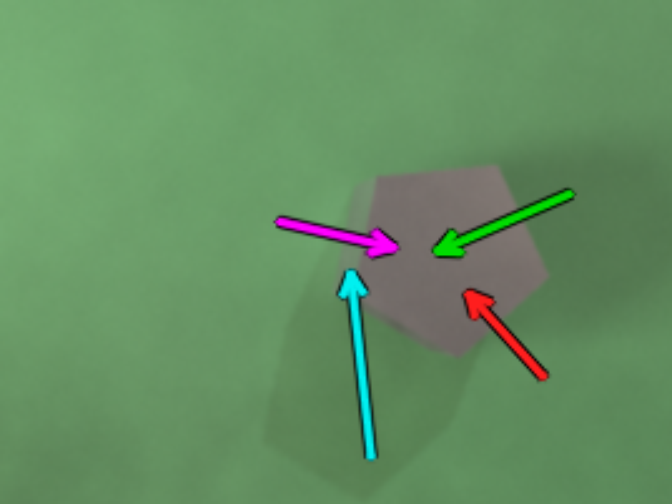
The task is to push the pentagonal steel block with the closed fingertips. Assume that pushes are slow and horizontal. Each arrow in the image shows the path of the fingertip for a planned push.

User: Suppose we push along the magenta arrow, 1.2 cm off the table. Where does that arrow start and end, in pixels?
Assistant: From [279, 221] to [392, 247]

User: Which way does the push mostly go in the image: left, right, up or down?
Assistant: right

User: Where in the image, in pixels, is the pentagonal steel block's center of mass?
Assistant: [431, 254]

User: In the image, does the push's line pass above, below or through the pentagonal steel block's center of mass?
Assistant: Through it

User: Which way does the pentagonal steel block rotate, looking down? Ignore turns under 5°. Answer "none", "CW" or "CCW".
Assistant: none
